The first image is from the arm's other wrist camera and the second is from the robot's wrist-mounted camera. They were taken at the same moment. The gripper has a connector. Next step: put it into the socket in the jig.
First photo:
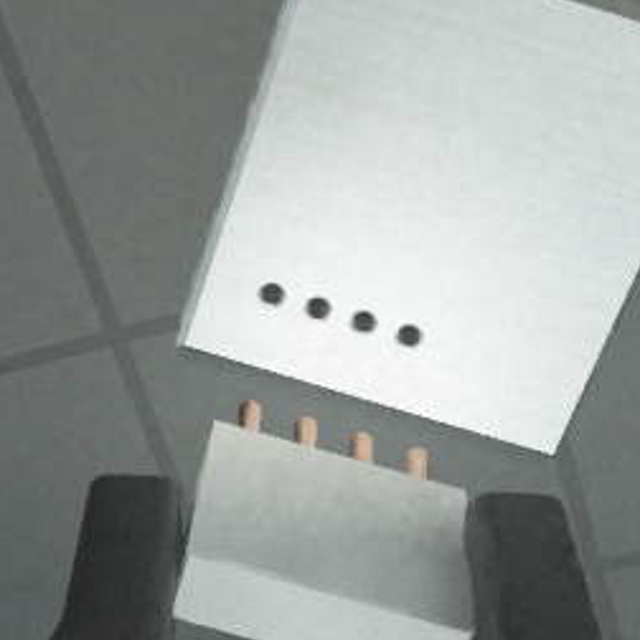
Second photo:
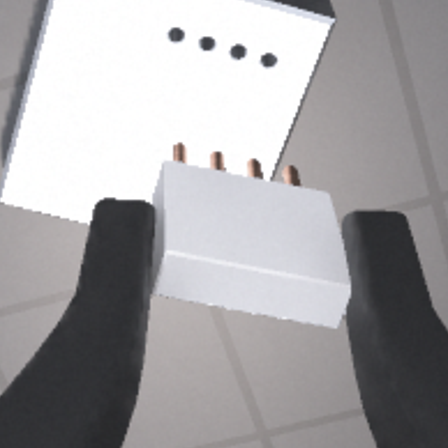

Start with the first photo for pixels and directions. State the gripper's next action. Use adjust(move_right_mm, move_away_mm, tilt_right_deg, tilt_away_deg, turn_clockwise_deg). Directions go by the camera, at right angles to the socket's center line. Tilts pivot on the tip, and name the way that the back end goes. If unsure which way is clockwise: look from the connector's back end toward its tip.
adjust(0.6, 2.9, 2, 1, 2)

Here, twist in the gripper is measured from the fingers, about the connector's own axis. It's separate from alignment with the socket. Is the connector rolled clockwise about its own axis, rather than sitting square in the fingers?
Yes
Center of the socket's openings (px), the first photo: [340, 316]
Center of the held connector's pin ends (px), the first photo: [333, 434]
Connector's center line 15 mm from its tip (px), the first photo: [326, 530]
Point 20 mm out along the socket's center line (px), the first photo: [340, 410]
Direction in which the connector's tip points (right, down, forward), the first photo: [0.10, -0.39, 0.91]
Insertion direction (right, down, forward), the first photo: [0.07, -0.40, 0.91]
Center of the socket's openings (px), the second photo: [222, 48]
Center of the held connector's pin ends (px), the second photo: [235, 160]
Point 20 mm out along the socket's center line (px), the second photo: [227, 108]
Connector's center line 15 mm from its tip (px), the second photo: [244, 226]
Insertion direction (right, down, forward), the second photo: [0.00, -0.42, 0.91]
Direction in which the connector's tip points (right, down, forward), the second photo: [-0.03, -0.43, 0.90]
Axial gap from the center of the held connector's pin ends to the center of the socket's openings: 29 mm
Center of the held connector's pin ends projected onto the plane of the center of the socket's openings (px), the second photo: [227, 64]
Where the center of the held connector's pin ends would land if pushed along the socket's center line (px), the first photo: [334, 291]
